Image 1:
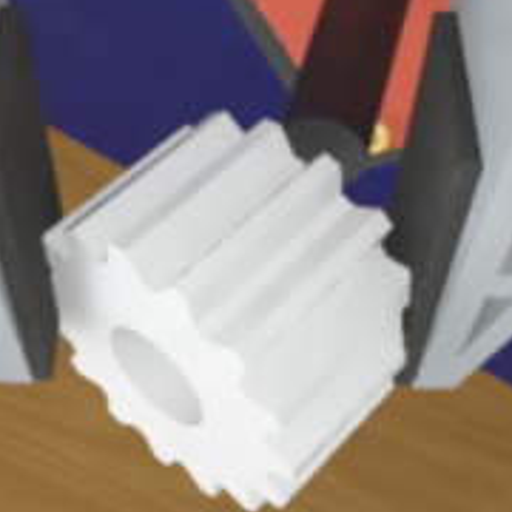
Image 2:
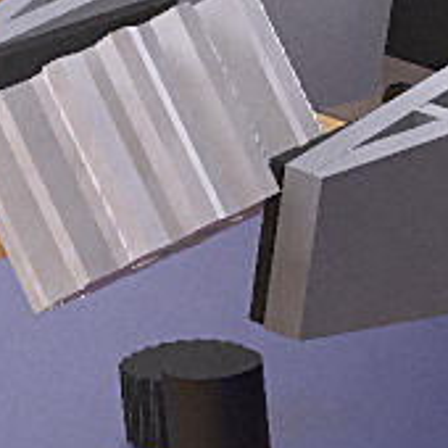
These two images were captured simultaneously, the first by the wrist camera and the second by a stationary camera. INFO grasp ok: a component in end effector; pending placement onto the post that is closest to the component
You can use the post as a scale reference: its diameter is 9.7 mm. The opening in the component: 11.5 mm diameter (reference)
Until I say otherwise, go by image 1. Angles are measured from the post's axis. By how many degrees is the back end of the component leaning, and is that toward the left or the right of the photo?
26°, toward the left.

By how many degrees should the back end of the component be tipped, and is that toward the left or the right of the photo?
26°, toward the right.

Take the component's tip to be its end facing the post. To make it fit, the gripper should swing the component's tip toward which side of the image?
Left

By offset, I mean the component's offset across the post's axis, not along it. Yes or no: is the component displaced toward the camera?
No
